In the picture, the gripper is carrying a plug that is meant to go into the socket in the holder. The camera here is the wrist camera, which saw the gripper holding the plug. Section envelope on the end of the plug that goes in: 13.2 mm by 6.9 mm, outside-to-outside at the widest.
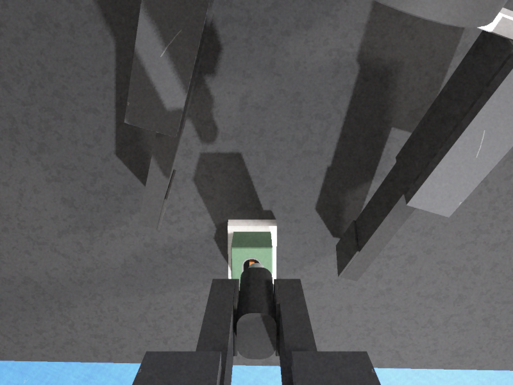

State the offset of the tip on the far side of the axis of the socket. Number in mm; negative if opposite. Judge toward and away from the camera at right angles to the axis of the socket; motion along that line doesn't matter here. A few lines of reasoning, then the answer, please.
Tip at (256, 277), socket at (251, 273)
Gap along the axis ≈ 9.3 mm
Pushed straight in, it lands at (256, 269)
Its miss has a component of 4.6 px nearer to the camera
Scale that way ≈ 2.14 px/mm
Offset = 4.6 / 2.14 = 2.1 mm
So: -2.1
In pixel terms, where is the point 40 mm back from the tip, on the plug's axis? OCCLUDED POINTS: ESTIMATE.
(256, 323)
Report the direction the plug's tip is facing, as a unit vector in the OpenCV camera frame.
[0.00, -0.21, 0.98]
